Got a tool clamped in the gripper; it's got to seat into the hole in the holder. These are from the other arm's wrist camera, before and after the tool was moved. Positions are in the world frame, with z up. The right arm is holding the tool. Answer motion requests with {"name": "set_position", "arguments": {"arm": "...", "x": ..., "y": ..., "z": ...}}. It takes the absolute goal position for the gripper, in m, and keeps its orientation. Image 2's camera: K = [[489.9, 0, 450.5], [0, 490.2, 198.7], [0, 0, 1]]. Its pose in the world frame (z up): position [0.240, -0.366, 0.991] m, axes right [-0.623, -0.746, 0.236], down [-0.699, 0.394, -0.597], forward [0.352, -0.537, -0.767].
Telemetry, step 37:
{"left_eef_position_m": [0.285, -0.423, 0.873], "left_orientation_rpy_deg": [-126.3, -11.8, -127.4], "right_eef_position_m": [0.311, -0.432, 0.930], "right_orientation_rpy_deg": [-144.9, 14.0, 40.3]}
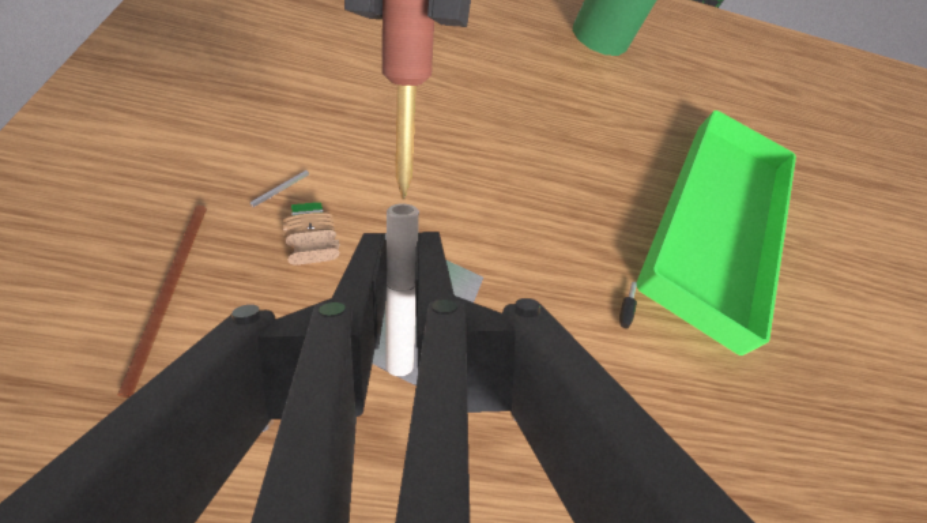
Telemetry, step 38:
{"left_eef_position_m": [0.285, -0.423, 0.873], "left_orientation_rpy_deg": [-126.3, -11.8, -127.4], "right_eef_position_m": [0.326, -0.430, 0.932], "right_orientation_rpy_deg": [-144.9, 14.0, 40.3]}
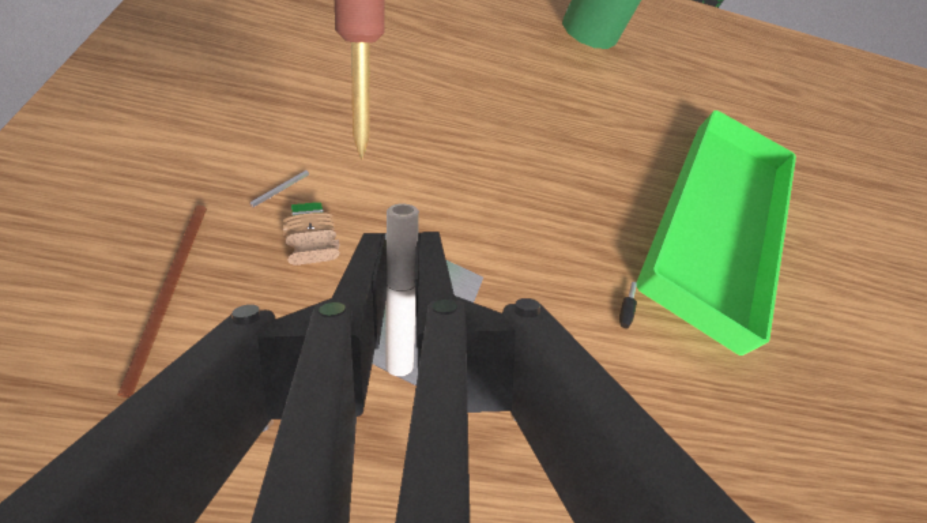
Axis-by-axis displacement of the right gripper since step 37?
[0.015, 0.002, 0.002]

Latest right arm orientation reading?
[-144.9, 14.0, 40.3]

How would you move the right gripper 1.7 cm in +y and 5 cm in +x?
{"name": "set_position", "arguments": {"arm": "right", "x": 0.376, "y": -0.413, "z": 0.932}}
